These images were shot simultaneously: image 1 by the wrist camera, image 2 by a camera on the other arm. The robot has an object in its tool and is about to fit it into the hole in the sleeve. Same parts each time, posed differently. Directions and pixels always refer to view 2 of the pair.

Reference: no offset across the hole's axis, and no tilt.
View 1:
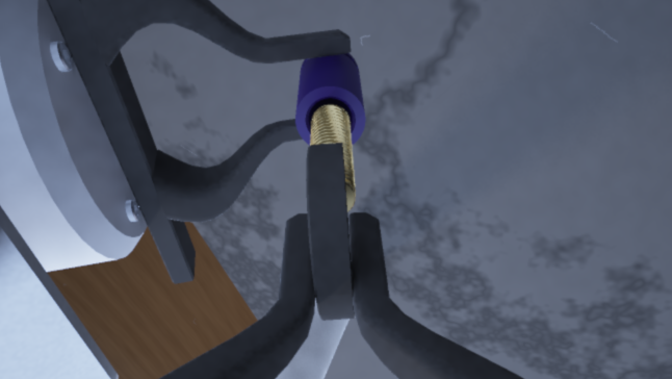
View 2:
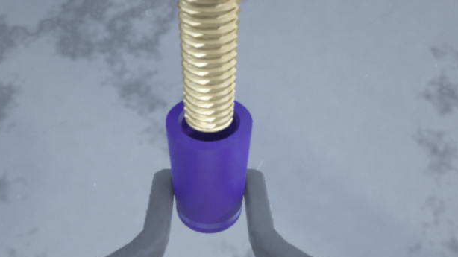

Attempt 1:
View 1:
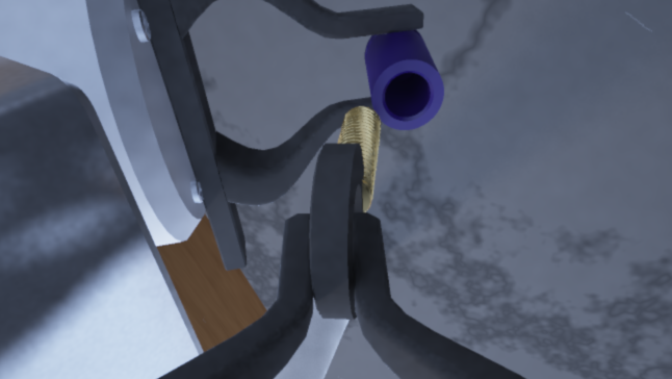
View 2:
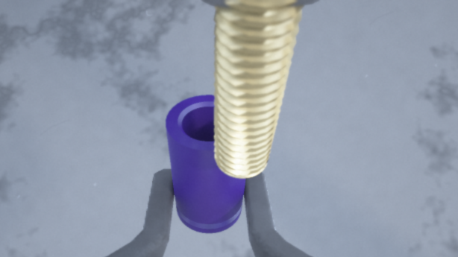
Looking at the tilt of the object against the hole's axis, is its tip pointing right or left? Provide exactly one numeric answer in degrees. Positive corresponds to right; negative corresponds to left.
0.5

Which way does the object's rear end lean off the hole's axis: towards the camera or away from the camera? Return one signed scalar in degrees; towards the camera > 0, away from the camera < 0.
8.1
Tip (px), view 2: [241, 157]
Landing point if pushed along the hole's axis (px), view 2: [241, 160]
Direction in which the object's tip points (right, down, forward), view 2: [0.02, 0.50, 0.87]

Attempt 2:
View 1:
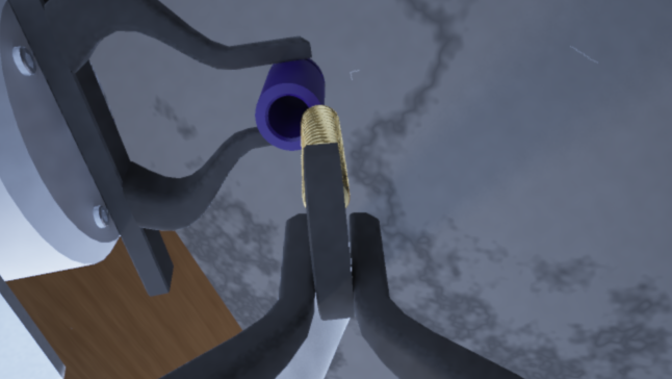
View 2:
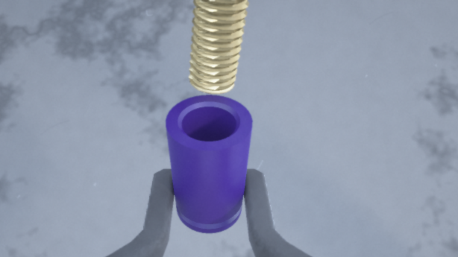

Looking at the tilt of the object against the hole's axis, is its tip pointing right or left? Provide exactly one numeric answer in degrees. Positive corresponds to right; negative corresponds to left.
-5.8

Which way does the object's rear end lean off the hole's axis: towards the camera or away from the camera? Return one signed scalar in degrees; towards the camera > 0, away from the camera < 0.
-2.3
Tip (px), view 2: [211, 82]
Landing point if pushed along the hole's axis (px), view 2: [211, 97]
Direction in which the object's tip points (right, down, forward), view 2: [-0.10, 0.64, 0.76]

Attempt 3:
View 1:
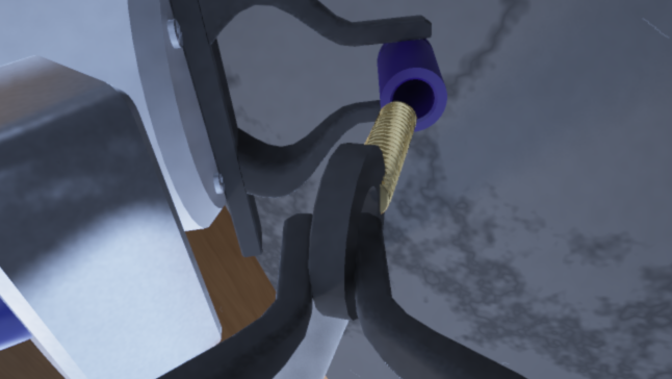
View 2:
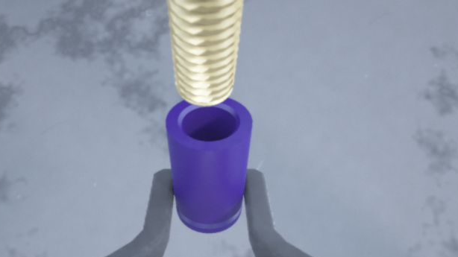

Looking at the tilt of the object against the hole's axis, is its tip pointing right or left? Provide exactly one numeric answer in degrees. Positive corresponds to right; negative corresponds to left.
-0.9

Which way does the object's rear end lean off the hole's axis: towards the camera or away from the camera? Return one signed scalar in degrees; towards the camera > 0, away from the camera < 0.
14.5
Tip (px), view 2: [204, 84]
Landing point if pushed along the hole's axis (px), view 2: [205, 136]
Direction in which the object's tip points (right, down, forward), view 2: [-0.02, 0.40, 0.92]

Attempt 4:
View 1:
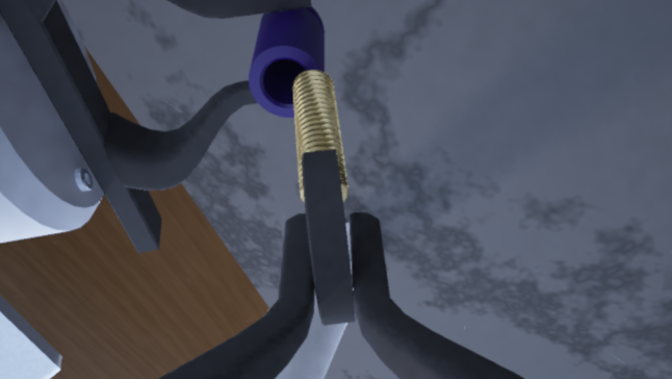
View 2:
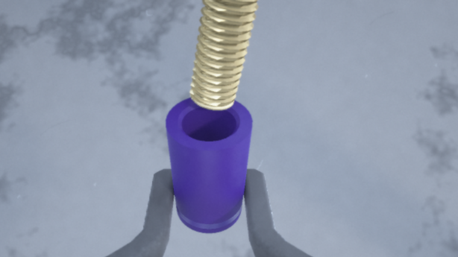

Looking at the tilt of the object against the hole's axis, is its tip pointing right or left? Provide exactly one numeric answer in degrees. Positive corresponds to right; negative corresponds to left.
-9.4

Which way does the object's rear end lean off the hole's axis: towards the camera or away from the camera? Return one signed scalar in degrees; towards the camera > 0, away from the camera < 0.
-3.8
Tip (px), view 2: [212, 98]
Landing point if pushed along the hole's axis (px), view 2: [211, 102]
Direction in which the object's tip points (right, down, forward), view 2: [-0.16, 0.66, 0.74]
